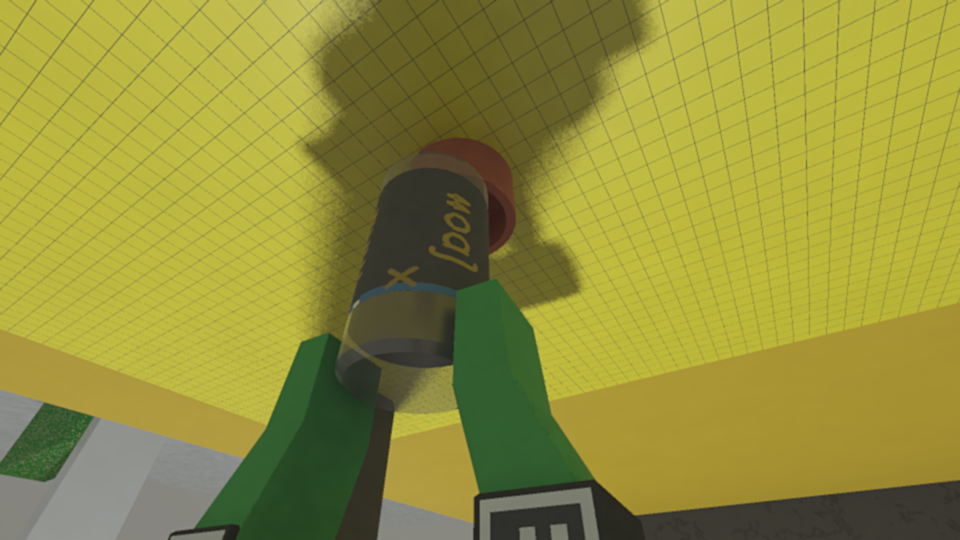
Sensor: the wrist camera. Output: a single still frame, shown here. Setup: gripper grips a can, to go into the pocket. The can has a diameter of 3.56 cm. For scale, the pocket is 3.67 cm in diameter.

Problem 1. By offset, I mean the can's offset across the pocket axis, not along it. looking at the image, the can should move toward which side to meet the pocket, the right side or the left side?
the right side
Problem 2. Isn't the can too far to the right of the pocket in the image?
No
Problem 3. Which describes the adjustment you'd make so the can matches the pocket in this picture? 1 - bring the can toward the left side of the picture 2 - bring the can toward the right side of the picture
2
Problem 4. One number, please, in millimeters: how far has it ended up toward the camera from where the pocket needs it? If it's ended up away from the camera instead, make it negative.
+14.9 mm
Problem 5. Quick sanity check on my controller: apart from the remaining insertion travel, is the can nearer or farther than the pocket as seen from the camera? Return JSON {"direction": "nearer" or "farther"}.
{"direction": "nearer"}
